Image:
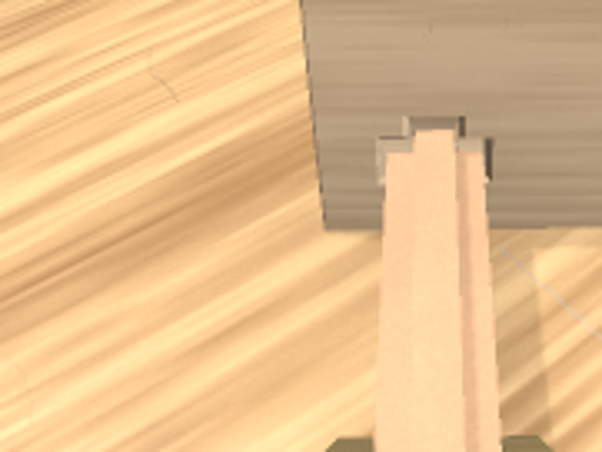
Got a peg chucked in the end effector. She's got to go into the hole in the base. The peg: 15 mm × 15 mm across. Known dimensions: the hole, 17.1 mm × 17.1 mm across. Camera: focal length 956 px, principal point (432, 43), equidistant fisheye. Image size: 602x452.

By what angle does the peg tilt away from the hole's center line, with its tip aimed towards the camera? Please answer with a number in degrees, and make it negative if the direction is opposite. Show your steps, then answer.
If it were straight, the peg would be seen about 42° from end-on
It's seen about 42° from end-on
Its rear end leans 42 - 42 = 0°
Answer: 0
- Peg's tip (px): (434, 165)
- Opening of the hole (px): (434, 161)
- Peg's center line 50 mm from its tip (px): (437, 431)
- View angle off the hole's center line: 42°
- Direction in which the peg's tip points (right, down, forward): [-0.01, -0.56, 0.83]
